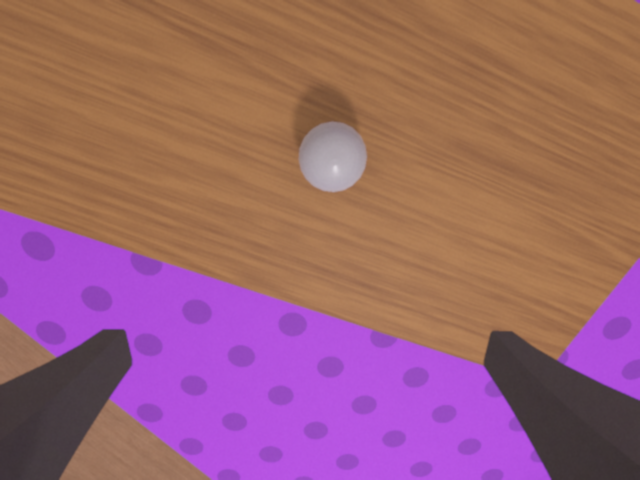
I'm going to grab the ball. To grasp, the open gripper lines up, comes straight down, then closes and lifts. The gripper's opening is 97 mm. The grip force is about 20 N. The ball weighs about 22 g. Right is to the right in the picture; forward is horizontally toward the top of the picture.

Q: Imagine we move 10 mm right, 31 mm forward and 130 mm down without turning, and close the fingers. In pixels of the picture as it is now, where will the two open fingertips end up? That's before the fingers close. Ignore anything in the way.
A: (248, 163) and (406, 166)

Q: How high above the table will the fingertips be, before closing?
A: 22 mm

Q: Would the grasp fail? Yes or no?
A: No

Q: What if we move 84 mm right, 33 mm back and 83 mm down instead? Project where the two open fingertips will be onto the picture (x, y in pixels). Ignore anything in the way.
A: (376, 292) and (549, 293)

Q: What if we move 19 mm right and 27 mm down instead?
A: (225, 294) and (501, 296)
